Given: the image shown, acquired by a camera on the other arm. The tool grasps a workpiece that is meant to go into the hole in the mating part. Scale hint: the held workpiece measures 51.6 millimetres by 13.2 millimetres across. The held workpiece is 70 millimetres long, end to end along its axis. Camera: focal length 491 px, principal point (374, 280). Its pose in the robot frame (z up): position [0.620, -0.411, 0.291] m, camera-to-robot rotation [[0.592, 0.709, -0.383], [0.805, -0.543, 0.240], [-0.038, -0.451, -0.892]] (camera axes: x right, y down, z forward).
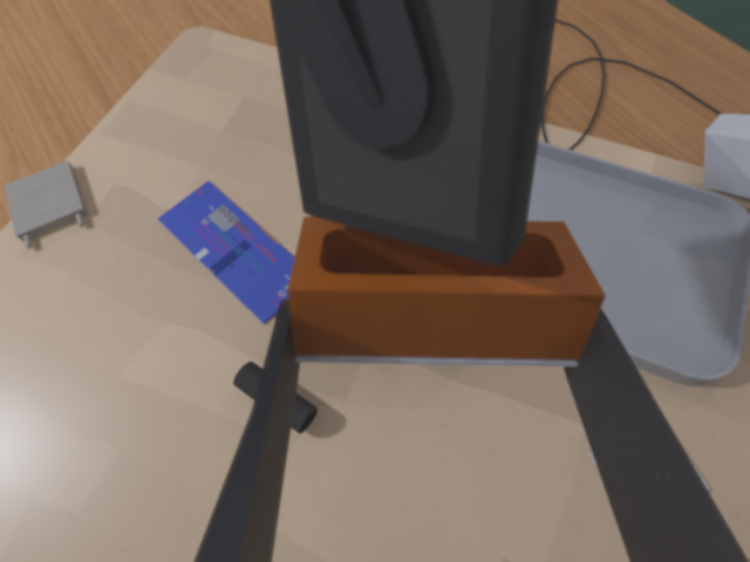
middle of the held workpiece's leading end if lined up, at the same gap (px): (443, 226)

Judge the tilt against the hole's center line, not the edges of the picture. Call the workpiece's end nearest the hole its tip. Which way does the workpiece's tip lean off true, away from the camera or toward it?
Toward

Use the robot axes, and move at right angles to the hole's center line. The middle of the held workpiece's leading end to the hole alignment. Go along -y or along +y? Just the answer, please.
+y
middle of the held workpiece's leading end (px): (405, 227)
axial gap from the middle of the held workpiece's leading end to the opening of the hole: 7 mm
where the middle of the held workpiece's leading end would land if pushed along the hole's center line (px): (404, 252)

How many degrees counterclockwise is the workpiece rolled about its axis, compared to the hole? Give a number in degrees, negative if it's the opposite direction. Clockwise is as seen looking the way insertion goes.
-32.2

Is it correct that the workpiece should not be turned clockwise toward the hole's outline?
Yes
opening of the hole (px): (440, 252)

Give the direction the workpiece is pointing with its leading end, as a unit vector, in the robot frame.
[0.38, -0.25, -0.89]

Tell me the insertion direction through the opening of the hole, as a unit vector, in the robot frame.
[0.30, -0.29, -0.91]
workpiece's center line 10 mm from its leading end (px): (404, 186)

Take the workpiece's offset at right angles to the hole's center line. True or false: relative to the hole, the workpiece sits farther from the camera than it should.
False

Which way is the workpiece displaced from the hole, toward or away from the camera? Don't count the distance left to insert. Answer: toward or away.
toward

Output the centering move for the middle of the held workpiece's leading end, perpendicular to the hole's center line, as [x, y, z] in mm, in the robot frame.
[4.9, 7.1, -0.7]
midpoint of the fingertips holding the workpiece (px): (417, 129)
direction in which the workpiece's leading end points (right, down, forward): [0.06, 0.81, 0.59]
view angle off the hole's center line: 55.2°
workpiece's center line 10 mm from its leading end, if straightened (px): (408, 187)
